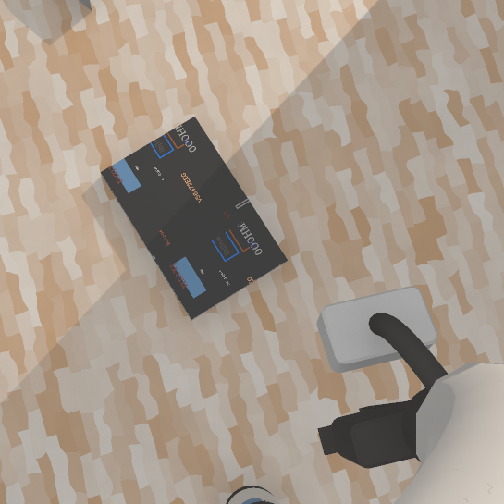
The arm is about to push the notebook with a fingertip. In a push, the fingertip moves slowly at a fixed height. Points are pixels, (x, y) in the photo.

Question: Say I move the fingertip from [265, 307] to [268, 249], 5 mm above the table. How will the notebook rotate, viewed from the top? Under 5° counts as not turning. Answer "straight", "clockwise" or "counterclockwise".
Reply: counterclockwise

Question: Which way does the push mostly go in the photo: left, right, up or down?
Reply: up
